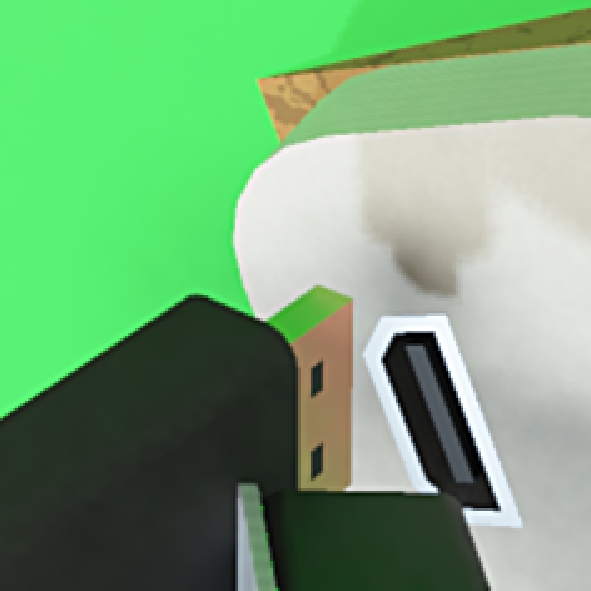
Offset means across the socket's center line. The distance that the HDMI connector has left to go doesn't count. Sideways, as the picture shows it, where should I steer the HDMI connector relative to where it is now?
Further right
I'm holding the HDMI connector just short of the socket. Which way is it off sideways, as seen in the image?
Left.
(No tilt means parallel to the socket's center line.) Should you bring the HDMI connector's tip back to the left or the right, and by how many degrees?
The left, 11.1°
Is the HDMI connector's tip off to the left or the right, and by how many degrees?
The right, 11.1°
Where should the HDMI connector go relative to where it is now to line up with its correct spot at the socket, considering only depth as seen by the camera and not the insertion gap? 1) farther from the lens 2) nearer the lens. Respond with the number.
1
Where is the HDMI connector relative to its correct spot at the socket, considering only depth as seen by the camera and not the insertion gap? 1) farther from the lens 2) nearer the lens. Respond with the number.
2
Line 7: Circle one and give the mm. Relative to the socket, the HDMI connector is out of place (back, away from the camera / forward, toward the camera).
Forward, toward the camera, 8.1 mm
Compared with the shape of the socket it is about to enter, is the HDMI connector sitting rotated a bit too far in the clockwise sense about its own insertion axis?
Yes
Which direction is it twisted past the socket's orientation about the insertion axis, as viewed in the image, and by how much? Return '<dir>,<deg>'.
clockwise,18.7
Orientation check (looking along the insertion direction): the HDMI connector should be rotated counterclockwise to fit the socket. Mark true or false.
True
